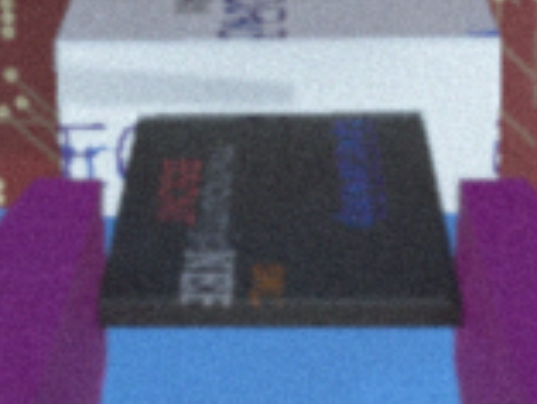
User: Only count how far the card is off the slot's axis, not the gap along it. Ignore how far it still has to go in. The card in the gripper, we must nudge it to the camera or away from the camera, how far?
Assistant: Away from the camera, 2 mm.
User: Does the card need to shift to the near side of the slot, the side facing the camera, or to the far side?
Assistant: far
